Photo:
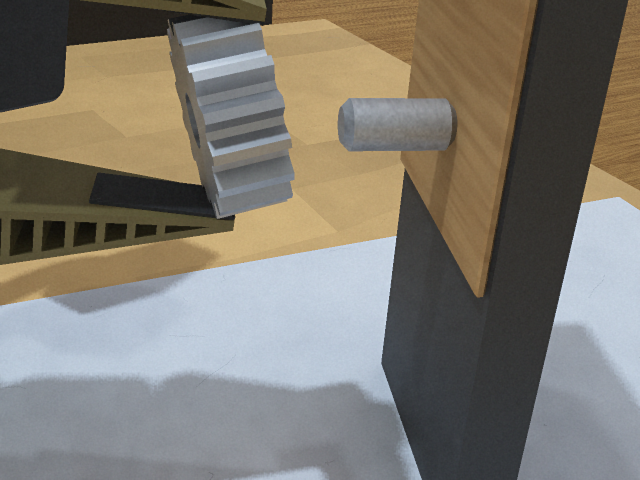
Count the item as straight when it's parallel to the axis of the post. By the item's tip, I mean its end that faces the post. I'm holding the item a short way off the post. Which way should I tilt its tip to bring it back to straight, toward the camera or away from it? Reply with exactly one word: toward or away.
toward
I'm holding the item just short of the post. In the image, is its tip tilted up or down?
Up
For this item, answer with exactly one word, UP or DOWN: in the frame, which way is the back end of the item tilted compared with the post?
DOWN
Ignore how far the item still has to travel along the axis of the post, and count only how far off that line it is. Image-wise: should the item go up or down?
Down
